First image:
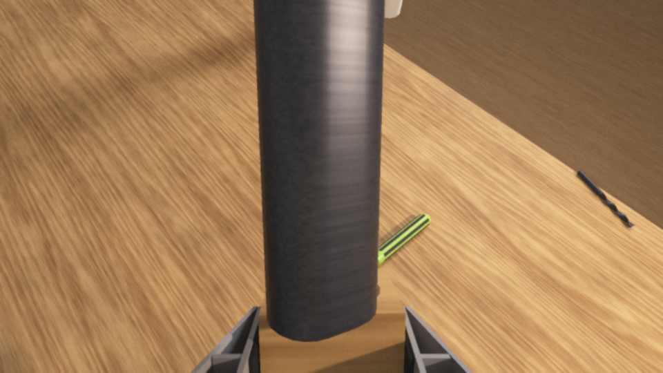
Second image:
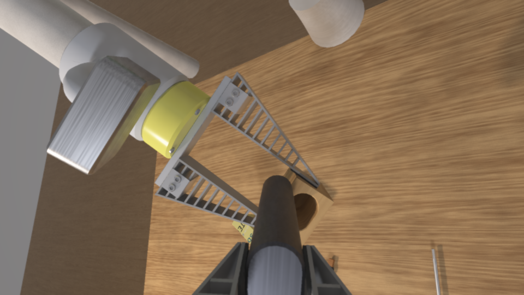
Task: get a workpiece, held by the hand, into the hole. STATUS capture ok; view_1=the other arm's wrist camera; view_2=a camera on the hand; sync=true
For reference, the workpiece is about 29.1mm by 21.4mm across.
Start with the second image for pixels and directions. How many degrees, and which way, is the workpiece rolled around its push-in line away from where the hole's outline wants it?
30.5° counterclockwise.

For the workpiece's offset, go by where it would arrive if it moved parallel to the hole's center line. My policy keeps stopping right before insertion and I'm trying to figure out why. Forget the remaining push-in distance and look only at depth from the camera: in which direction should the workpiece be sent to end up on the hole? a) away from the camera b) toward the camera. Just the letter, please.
a

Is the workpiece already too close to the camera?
Yes

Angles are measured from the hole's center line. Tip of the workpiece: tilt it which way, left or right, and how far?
1.9° to the left

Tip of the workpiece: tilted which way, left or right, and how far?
1.9° to the right

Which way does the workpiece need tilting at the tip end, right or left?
Left

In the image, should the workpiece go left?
No

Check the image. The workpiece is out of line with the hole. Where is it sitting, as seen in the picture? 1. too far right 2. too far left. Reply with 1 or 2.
2

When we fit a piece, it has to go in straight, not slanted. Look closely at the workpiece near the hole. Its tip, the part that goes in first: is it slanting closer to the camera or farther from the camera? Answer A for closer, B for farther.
B

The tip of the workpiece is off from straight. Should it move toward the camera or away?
toward

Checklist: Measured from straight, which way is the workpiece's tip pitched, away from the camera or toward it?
The tip is pitched 1.9° away from the camera.

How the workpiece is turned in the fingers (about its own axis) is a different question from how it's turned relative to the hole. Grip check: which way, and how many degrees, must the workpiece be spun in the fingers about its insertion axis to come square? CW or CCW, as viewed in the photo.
CCW 1.7°
